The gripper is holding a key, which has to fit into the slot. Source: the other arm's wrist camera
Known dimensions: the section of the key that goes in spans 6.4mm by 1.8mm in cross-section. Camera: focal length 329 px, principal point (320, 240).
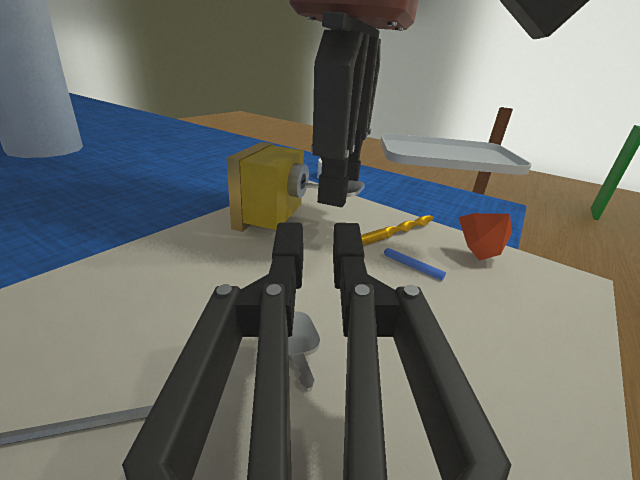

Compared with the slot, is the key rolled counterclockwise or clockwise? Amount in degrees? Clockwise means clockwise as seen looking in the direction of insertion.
Hard to tell from this view: somewhere between 41° clockwise and 14° counterclockwise. I'd look again from closer, or from another side.
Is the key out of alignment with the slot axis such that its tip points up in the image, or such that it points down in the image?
down
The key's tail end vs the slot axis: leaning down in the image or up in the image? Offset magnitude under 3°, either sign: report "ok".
up
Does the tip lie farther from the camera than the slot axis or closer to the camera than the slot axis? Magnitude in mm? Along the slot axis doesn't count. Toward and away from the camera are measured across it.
Hard to tell from this view: probably between 9.0 mm closer and 2.0 mm farther. A closer look or another angle would help.
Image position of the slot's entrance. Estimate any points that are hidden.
(303, 181)
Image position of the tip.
(303, 184)
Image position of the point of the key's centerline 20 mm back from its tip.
(327, 186)
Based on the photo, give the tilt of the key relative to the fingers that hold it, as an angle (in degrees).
82
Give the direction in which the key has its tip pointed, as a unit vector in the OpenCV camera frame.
[-0.92, -0.13, 0.38]
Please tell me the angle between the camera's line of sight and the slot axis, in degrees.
72
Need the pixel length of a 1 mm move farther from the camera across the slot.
0.4
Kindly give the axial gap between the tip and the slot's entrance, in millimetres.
1.7
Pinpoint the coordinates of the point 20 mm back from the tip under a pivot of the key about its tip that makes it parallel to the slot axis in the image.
(328, 189)
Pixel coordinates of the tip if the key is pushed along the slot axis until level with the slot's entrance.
(301, 184)
